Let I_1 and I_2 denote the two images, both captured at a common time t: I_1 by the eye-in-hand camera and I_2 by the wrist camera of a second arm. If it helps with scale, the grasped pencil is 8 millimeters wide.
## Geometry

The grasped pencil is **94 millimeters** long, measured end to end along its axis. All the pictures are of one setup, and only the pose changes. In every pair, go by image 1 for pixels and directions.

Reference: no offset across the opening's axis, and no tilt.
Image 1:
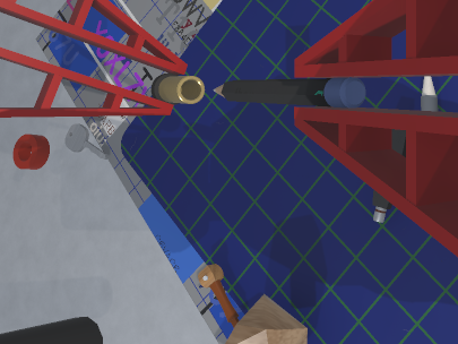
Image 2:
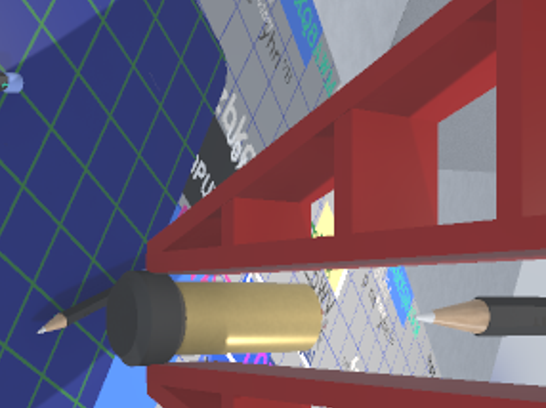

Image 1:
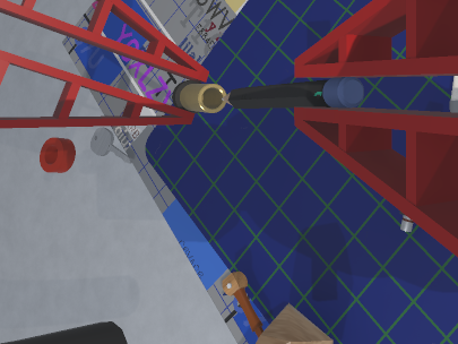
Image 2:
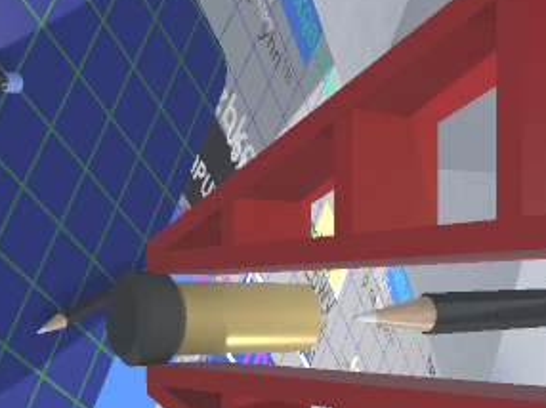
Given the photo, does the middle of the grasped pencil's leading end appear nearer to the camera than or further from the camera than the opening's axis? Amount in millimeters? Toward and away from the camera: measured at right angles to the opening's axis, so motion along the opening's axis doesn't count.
nearer, 0.1 mm
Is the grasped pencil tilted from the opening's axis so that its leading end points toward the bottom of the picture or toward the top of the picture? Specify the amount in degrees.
down, 2 deg
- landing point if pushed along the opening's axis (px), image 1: (212, 98)
